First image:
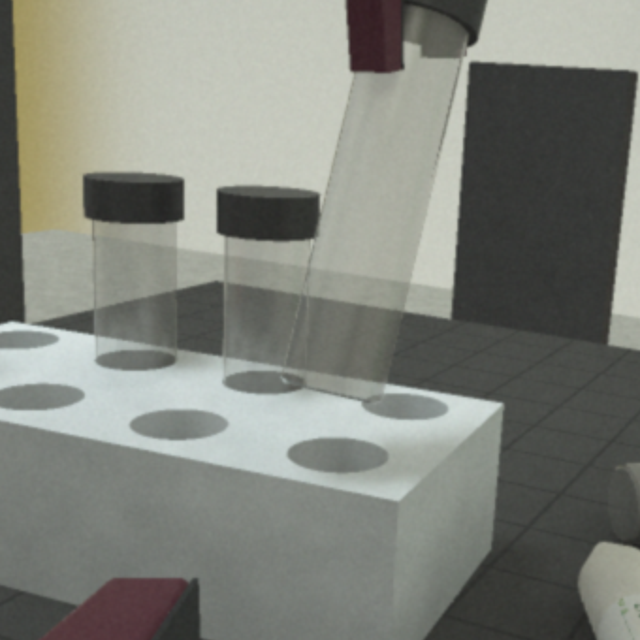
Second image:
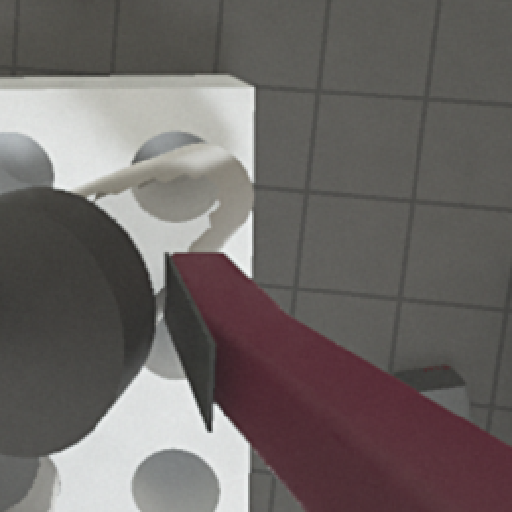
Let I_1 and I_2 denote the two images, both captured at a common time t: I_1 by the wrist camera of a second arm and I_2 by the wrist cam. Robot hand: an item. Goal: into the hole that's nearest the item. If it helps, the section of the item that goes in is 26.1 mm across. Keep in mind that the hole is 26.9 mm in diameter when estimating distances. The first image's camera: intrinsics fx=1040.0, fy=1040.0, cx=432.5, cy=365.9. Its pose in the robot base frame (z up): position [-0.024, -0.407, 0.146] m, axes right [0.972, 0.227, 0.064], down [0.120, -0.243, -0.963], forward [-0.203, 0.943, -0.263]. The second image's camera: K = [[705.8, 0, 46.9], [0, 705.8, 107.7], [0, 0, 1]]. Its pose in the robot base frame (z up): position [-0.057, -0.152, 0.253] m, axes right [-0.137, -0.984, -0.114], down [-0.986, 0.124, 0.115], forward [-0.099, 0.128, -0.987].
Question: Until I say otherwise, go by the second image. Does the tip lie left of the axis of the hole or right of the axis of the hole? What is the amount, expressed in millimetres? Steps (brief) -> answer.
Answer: Tip at x=203, y=192, hole at x=175, y=177
Gap along the axis ≈ 18.4 mm
Pushed straight in, it lands at x=196, y=177
Its miss has a component of 20.9 px right
Scale that way ≈ 3.53 px/mm
Offset = 20.9 / 3.53 = 5.9 mm
=> right, 5.9 mm
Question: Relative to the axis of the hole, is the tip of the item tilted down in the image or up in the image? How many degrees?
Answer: down, 3°
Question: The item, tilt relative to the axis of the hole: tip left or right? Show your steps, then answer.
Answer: Tip at x=203, y=192
50 mm back along its center line: x=146, y=231
If it were straight, that would be at x=230, y=253
The difference has a component of 83.0 px left
At about 5.22 px/mm, that's 83.0 / 5.22 = 15.9 mm
Its tail end leans asin(15.9 / 50) = 19° that way, so its tip points right
=> right
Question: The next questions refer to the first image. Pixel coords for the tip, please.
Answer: x=330, y=393
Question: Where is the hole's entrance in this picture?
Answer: x=338, y=454
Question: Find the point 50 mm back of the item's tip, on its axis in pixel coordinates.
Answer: x=376, y=201
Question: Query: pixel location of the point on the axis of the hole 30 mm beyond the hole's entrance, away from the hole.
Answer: x=342, y=343
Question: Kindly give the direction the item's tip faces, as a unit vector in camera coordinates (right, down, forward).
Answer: [-0.23, 0.97, -0.02]
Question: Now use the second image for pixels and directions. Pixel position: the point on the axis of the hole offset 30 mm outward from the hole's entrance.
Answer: x=183, y=202
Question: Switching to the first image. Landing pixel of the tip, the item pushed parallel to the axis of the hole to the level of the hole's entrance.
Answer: x=327, y=461
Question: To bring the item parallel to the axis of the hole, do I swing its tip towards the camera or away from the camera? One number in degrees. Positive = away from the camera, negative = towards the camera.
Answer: 15
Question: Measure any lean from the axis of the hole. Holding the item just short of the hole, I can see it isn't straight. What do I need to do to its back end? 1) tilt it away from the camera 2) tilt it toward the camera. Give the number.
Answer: 2
